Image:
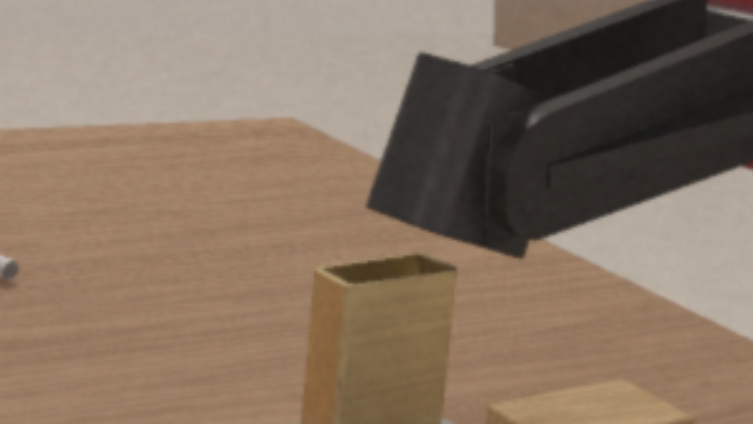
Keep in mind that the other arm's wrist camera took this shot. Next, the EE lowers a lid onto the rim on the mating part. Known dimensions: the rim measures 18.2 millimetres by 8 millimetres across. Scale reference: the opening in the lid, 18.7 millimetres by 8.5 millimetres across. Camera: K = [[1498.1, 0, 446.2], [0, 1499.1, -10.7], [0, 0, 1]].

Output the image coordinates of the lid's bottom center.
[445, 234]
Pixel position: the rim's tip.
[387, 268]
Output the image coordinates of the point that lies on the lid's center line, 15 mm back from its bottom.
[482, 125]
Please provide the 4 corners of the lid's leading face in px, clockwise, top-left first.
[352, 203], [460, 235], [534, 263], [428, 232]
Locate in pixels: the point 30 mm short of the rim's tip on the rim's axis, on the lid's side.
[409, 38]
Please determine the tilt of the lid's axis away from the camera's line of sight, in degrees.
88
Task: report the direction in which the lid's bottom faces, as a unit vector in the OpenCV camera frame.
[-0.33, 0.94, -0.12]
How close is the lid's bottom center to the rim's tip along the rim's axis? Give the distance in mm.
4.0 mm
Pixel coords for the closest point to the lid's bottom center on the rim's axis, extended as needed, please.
[389, 238]
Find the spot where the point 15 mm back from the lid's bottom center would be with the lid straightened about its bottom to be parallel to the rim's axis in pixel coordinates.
[456, 121]
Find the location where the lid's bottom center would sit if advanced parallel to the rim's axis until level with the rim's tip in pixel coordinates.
[442, 263]
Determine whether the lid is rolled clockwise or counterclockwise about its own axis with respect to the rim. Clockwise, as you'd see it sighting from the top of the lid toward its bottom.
Counterclockwise
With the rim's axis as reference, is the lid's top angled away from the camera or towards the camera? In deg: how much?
14 degrees away
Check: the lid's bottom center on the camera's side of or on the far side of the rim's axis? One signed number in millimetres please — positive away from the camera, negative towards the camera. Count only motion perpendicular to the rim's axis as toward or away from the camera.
4.4
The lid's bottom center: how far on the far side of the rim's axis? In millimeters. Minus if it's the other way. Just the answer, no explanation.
4.4
